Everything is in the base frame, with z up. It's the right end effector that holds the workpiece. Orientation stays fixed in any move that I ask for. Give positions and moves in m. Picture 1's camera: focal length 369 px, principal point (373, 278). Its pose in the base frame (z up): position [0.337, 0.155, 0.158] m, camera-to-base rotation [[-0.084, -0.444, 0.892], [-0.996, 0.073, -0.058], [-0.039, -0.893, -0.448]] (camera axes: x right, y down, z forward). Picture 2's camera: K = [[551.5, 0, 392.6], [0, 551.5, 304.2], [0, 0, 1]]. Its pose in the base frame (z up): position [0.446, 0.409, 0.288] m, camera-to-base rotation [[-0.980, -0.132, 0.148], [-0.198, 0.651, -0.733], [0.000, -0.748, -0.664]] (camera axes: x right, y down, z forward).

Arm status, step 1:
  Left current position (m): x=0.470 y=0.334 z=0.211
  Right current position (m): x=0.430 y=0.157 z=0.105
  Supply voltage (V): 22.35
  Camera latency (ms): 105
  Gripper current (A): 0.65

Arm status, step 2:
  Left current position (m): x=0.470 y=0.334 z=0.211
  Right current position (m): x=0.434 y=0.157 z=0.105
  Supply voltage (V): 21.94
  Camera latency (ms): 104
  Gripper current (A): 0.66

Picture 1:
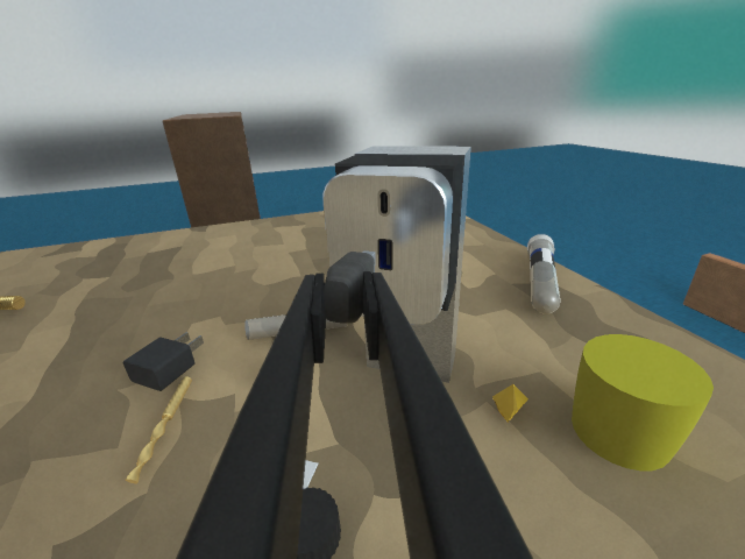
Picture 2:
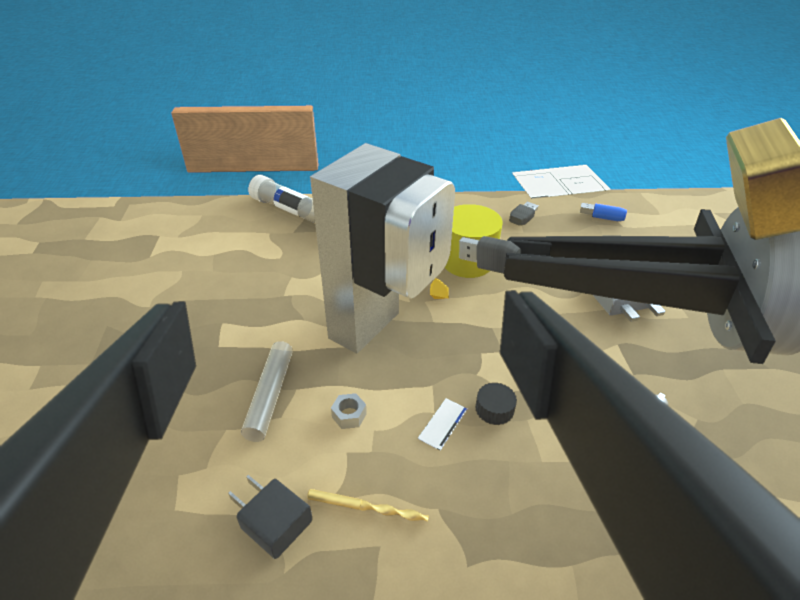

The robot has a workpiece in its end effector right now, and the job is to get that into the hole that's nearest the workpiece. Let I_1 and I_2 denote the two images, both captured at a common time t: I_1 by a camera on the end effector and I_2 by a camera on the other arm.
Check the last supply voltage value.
21.94 V
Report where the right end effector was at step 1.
x=0.430 y=0.157 z=0.105
